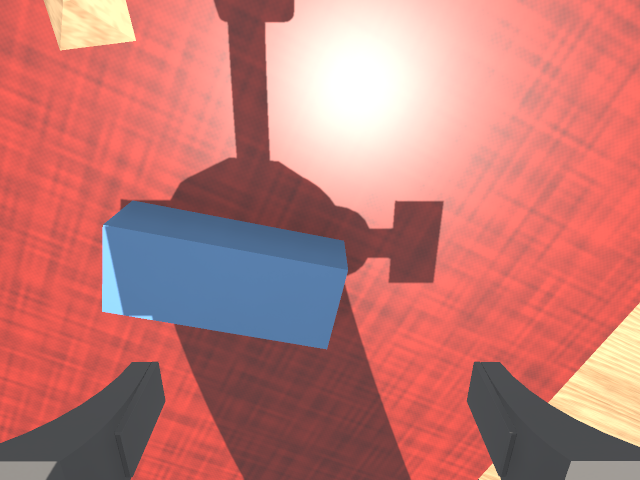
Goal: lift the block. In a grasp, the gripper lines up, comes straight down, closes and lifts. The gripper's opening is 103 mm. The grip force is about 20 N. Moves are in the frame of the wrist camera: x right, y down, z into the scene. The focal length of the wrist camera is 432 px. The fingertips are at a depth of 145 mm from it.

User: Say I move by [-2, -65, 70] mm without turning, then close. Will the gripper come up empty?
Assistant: Yes.
